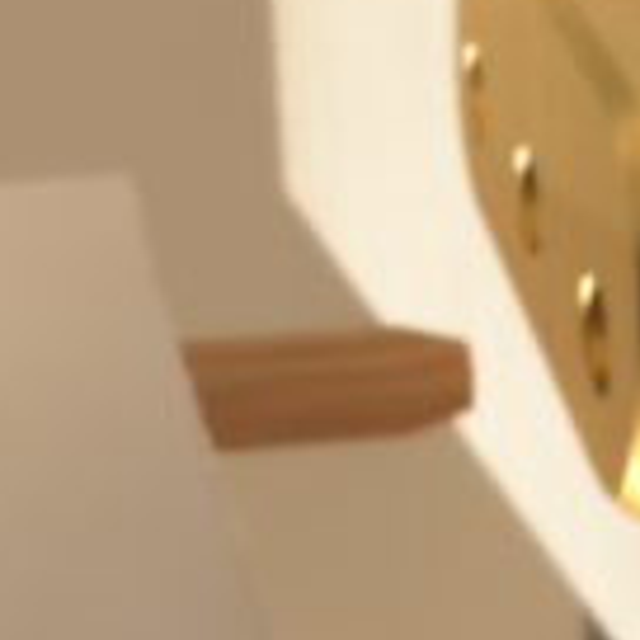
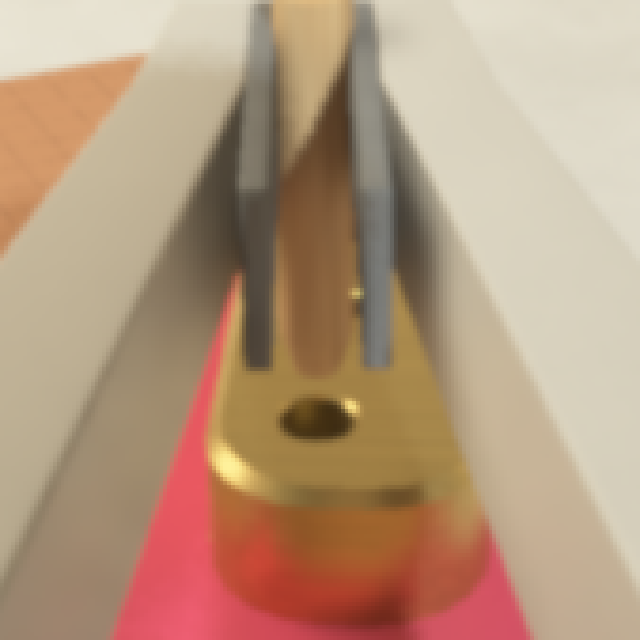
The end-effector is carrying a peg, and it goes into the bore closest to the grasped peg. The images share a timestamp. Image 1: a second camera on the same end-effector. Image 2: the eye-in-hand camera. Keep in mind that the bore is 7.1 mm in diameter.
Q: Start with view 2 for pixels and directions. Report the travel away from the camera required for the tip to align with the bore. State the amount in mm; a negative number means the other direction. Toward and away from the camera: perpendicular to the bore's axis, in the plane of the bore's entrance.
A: 3.7
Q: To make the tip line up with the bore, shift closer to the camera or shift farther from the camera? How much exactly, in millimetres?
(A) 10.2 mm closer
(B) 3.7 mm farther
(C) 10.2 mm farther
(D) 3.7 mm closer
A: B
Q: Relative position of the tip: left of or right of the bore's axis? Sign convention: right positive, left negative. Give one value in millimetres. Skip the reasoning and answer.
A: 0.1
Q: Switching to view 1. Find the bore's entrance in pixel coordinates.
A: x=595, y=340
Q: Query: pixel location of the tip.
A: x=469, y=375
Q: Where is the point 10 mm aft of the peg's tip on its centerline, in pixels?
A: x=291, y=389
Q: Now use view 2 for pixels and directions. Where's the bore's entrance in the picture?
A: x=317, y=417
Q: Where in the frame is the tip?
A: x=317, y=365
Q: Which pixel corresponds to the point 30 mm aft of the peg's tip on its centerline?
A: x=313, y=44
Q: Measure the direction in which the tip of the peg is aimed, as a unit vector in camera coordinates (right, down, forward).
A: [0.01, 0.92, 0.39]
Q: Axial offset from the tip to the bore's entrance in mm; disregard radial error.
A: 7.8 mm
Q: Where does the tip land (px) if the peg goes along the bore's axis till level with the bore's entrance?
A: x=318, y=441
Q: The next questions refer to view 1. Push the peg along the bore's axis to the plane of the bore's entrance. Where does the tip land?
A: x=609, y=364
